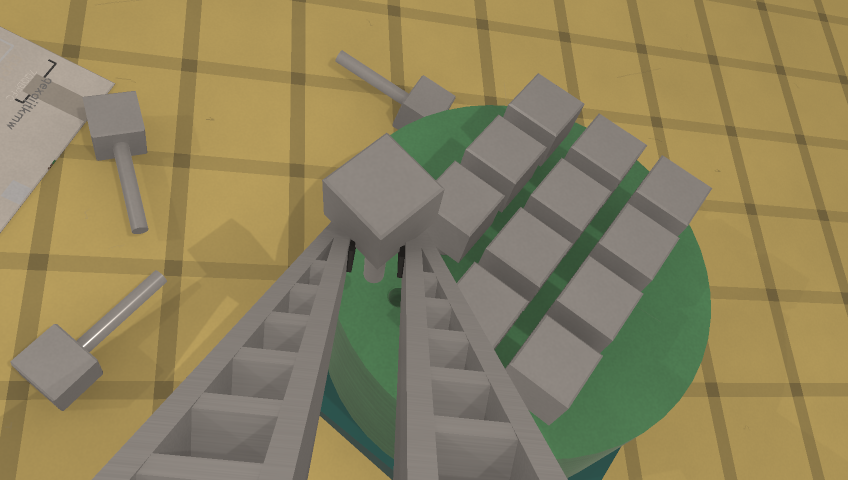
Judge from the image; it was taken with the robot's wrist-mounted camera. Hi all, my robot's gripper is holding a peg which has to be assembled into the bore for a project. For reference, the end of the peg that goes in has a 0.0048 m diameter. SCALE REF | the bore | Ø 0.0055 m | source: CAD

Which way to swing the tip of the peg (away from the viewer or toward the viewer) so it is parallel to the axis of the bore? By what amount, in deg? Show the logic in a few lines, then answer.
If it were straight, the peg would be seen about 27° from end-on
It's seen about 21° from end-on
Its tail end leans 27 - 21 = 6° toward the viewer, so its tip points away from the viewer
Final answer: toward, 6 deg

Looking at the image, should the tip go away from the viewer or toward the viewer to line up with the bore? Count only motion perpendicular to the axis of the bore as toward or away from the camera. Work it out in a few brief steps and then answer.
Tip at (373, 273), bore at (399, 296)
Gap along the axis ≈ 18.8 mm
Pushed straight in, it lands at (366, 305)
Its miss has a component of 17.3 px toward the viewer
Scale that way ≈ 3.49 px/mm
Offset = 17.3 / 3.49 = 5.0 mm
Final answer: away

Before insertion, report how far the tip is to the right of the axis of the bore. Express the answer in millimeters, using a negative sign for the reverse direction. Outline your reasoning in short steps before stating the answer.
Tip at (373, 273), bore at (399, 296)
Gap along the axis ≈ 18.8 mm
Pushed straight in, it lands at (366, 305)
Its miss has a component of 28.8 px to the left
Scale that way ≈ 3.84 px/mm
Offset = 28.8 / 3.84 = 7.5 mm
Final answer: -7.5
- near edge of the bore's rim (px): (396, 305)
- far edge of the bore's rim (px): (401, 287)
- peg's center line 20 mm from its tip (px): (377, 239)
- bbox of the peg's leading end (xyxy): [363, 264, 384, 283]
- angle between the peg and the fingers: 46 deg
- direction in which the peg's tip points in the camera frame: [-0.10, 0.41, 0.91]
